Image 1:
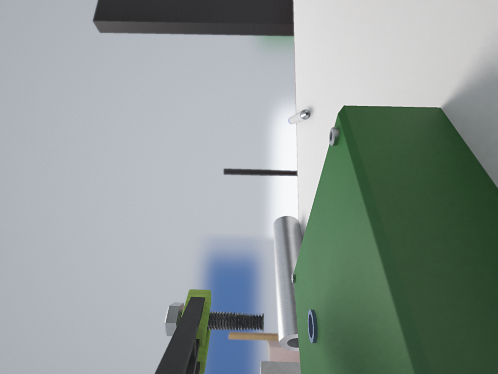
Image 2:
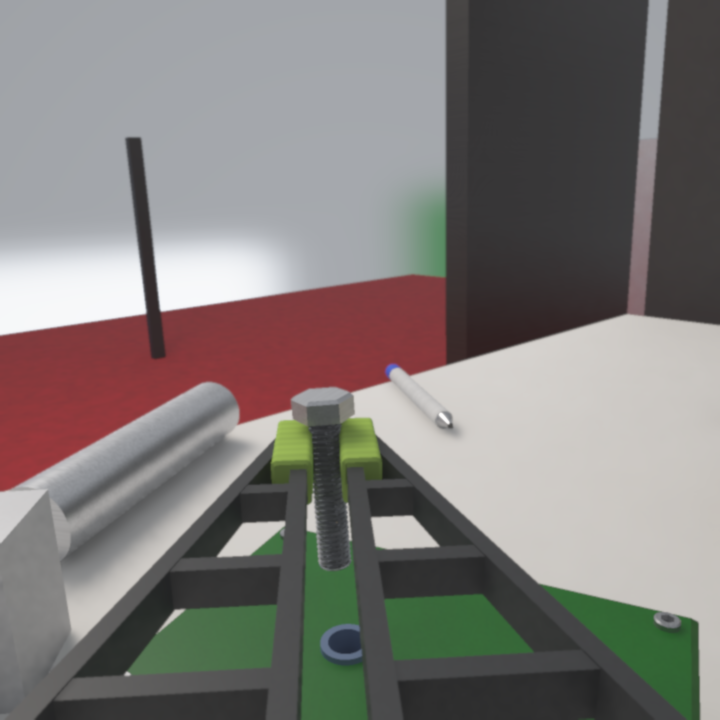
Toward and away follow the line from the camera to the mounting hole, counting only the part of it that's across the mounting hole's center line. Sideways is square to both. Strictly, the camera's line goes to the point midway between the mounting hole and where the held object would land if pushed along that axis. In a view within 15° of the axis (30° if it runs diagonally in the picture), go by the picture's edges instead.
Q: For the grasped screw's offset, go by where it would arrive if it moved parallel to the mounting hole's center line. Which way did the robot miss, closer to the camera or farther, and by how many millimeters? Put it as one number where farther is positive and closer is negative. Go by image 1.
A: +2.6 mm
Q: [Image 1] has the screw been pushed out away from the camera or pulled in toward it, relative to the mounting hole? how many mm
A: pushed out away from the camera, 2.6 mm
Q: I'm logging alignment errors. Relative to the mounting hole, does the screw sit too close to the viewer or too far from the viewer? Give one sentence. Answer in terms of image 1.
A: It sits too far from the viewer.
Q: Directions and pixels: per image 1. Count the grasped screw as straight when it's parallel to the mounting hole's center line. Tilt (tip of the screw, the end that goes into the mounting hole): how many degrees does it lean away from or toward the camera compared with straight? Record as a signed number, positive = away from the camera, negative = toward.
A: -3°
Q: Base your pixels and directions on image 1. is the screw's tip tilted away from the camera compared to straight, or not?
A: no
